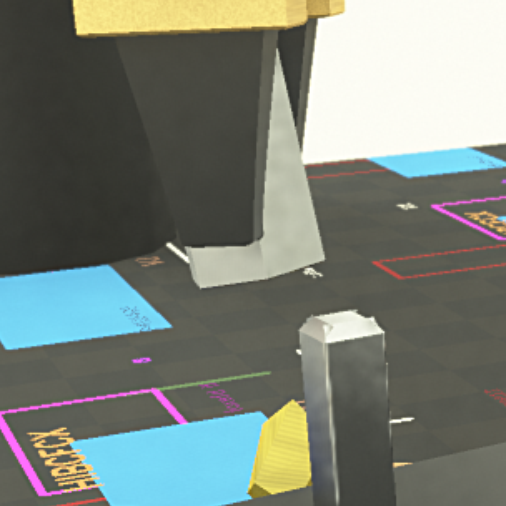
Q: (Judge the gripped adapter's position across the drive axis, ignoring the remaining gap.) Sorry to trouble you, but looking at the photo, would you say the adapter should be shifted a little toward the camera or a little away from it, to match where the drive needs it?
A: toward
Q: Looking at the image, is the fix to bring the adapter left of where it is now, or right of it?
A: The fix is to bring it right.
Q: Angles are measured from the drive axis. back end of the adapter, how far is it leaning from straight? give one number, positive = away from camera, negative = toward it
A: +4°
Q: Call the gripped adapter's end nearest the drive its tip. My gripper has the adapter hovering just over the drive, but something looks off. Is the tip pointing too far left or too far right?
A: Too far right.
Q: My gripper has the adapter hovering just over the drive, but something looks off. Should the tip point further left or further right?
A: Further left.
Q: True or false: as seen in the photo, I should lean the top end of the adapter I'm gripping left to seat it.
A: False
